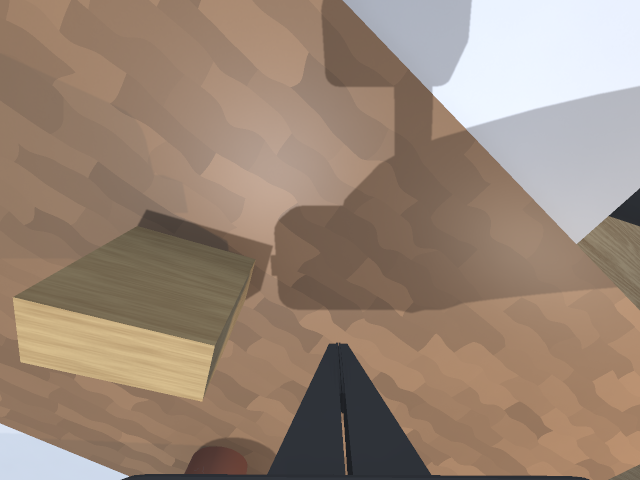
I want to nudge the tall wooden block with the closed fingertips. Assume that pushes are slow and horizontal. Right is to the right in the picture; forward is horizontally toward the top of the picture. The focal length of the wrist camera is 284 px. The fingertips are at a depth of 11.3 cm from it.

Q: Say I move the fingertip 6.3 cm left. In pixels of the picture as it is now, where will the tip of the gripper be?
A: [178, 351]

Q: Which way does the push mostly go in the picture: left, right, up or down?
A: left

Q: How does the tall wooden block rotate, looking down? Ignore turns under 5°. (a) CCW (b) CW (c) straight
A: b

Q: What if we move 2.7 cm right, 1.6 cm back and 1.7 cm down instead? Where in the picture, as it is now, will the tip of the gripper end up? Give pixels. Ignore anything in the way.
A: [391, 351]

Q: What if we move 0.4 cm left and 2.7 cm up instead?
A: [330, 416]
